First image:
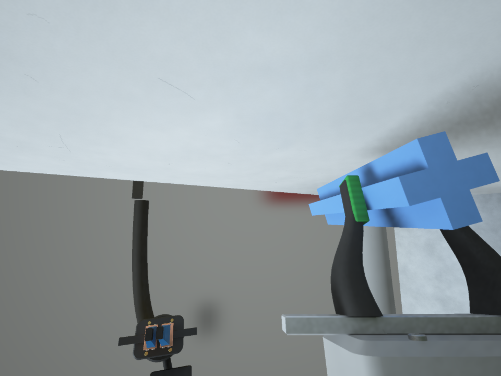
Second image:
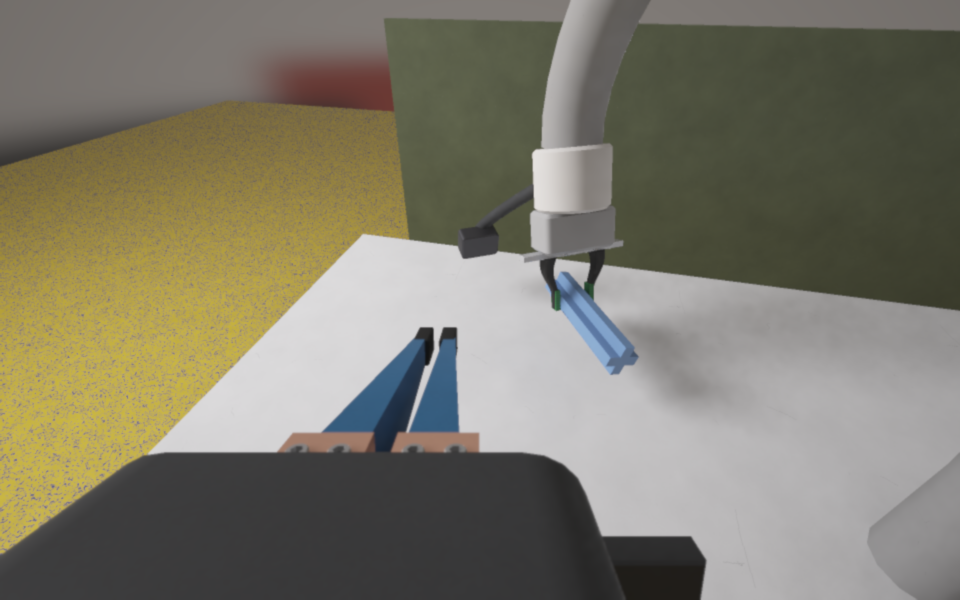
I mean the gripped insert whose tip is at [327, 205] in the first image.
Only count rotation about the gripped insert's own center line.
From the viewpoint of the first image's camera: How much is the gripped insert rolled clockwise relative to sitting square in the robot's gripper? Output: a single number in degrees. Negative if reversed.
-15

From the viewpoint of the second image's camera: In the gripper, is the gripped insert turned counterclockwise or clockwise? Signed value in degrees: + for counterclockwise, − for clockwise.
-15

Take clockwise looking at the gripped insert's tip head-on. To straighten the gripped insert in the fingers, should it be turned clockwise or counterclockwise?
counterclockwise
